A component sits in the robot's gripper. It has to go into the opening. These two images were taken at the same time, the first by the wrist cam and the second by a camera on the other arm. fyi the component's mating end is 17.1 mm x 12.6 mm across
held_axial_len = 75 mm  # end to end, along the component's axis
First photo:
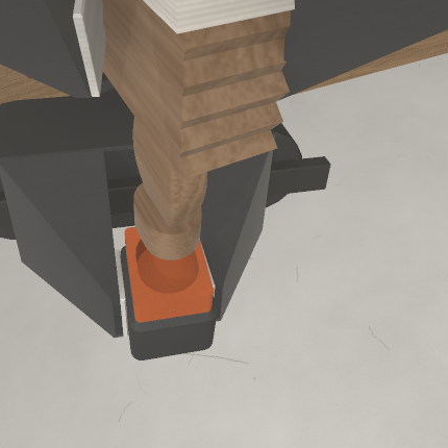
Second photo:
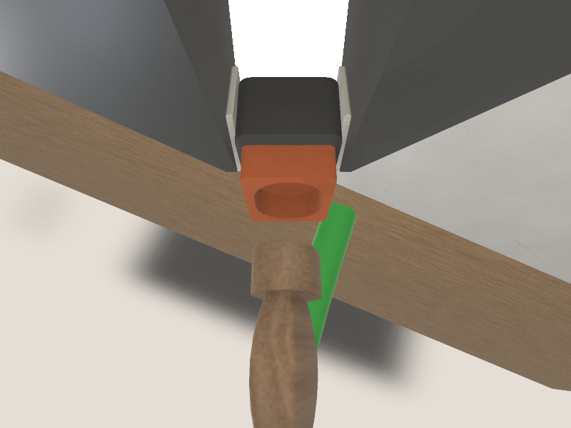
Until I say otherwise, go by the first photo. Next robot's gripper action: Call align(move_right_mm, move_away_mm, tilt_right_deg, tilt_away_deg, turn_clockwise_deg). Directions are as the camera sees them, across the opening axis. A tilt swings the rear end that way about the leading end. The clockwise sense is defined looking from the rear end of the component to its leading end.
align(0.1, 0.4, 0, 0, 16)
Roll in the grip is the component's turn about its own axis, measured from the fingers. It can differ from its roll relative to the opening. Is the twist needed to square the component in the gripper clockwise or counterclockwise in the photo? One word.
clockwise
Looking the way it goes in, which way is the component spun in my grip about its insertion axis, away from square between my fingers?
Counterclockwise
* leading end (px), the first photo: x=166, y=231
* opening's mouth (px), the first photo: x=166, y=259
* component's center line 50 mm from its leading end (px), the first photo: x=171, y=27
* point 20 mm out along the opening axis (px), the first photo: x=168, y=202
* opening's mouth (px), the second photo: x=288, y=202
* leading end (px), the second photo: x=287, y=251
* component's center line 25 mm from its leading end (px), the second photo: x=287, y=387
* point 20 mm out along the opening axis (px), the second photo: x=288, y=296
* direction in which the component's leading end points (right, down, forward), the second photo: [0.00, -0.93, 0.37]
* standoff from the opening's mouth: 10.8 mm
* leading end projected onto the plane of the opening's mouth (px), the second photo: x=287, y=203
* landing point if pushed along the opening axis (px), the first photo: x=166, y=260
